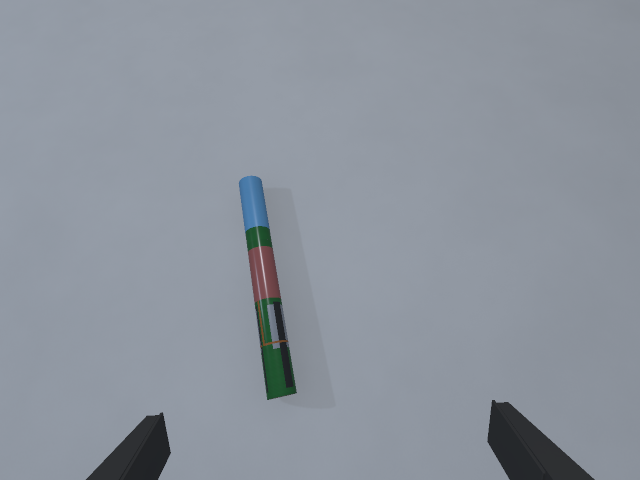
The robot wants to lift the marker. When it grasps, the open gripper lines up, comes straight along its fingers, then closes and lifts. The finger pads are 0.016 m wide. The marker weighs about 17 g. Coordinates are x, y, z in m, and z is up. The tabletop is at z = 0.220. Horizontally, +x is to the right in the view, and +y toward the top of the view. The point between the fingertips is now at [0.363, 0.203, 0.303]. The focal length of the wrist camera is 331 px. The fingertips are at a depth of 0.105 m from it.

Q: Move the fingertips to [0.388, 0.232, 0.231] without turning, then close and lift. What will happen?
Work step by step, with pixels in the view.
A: Open fingertips: [278, 358] and [464, 351]
Their height above the table: 0.011 m
Way in: a finger hits the marker at [276, 385].
Answer: A finger hits the marker on the way in.

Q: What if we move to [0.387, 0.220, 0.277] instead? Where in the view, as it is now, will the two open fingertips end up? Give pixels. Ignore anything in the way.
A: [260, 378] and [511, 369]

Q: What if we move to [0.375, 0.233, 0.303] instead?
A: [217, 335] and [505, 324]
